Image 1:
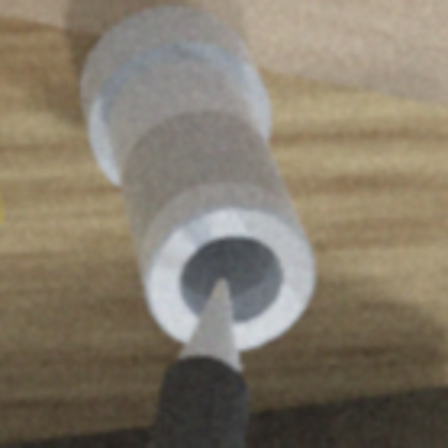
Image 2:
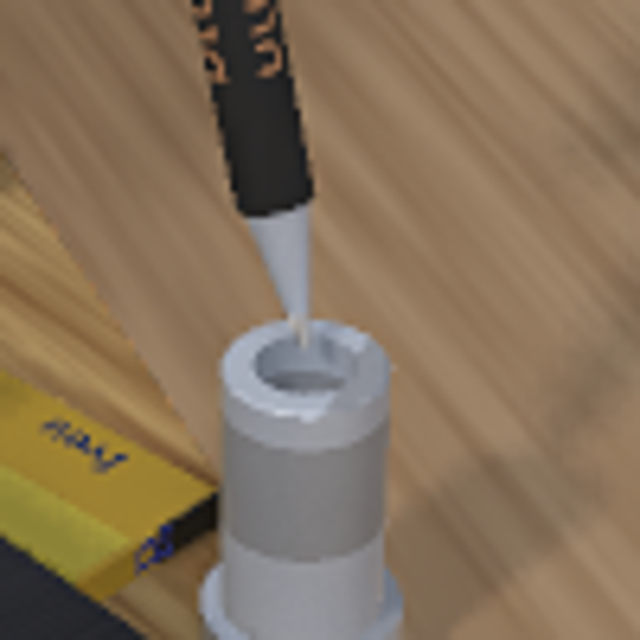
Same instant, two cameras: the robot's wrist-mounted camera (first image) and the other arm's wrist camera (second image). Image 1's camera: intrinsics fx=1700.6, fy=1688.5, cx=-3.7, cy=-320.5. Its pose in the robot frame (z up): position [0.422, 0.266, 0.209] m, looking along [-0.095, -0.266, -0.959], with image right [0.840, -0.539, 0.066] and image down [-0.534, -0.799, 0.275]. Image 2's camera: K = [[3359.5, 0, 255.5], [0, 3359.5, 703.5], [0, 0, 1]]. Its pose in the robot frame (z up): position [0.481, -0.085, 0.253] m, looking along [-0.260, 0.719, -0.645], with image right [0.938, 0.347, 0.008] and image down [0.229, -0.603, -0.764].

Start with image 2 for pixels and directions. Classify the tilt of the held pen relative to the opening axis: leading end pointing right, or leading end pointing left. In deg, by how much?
Right, 12 deg
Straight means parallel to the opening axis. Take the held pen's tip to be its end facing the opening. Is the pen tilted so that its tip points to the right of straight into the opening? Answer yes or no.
yes
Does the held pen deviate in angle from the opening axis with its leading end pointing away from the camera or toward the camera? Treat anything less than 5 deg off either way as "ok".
Toward
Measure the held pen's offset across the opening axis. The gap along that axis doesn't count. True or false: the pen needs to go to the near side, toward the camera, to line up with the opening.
True
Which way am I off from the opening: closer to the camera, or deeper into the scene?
Deeper into the scene.
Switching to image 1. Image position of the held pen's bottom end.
(222, 283)
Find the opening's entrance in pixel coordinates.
(231, 280)
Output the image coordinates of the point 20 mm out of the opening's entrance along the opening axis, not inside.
(278, 427)
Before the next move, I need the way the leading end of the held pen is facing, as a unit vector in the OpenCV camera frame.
[0.22, -0.30, 0.93]
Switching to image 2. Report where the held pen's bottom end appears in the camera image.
(304, 347)
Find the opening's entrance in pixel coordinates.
(306, 364)
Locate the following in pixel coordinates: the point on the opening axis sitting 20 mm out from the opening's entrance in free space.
(310, 182)
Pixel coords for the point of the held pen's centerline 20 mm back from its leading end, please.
(264, 148)
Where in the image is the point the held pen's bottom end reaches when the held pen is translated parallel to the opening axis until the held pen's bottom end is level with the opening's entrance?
(304, 357)
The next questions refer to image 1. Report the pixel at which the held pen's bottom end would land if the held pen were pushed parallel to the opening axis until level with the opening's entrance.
(220, 275)
